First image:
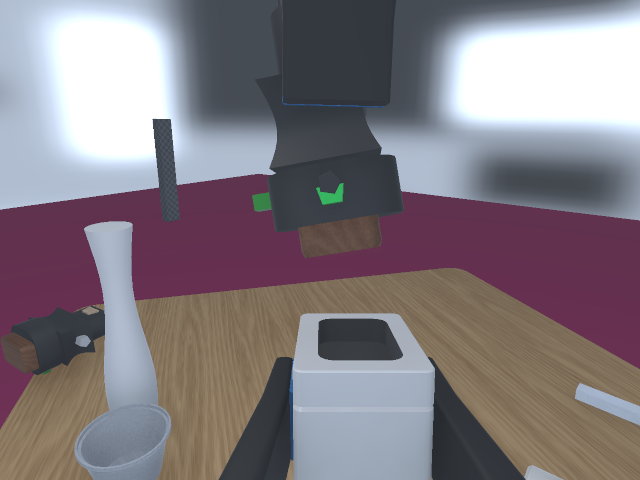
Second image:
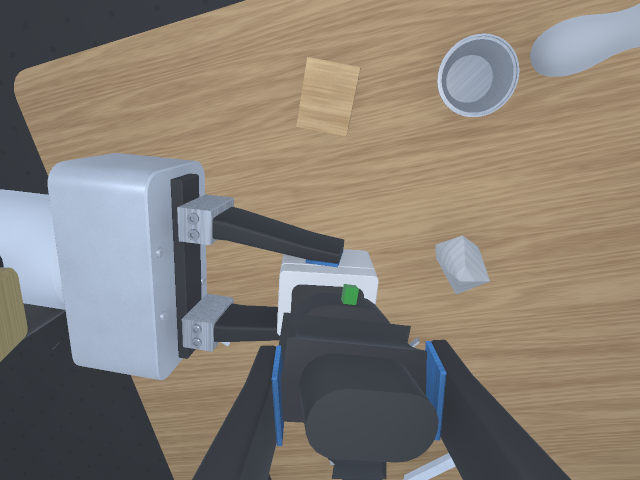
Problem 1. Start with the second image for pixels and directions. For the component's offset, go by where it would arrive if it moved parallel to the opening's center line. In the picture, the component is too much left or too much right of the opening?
Too much right
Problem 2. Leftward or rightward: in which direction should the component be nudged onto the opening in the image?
Leftward
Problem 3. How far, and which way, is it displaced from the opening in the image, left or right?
1.5 mm right
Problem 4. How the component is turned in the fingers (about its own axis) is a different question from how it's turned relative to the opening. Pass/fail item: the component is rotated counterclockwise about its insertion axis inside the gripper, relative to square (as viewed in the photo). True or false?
False
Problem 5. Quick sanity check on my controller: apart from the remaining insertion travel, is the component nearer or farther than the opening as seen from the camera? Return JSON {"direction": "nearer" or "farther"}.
{"direction": "nearer"}
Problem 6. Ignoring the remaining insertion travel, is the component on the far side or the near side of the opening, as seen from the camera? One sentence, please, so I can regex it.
It is on the near side.
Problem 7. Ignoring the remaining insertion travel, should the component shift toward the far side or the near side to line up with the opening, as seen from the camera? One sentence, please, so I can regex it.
It should shift toward the far side.
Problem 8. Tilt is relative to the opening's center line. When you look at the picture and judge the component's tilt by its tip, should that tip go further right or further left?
The tip should go further right.
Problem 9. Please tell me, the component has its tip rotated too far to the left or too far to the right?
Too far to the left.
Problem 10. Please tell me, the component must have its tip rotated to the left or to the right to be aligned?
To the right.
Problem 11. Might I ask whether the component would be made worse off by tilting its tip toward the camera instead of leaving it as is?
No
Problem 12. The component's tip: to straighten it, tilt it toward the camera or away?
Toward, by 8°.
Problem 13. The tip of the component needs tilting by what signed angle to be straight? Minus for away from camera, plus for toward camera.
+8°
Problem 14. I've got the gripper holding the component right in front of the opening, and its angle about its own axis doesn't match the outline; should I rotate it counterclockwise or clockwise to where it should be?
Rotate it 6° counterclockwise.
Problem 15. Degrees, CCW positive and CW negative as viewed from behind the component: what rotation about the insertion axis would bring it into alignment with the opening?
6°
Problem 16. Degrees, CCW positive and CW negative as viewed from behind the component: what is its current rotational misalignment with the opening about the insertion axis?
-6°
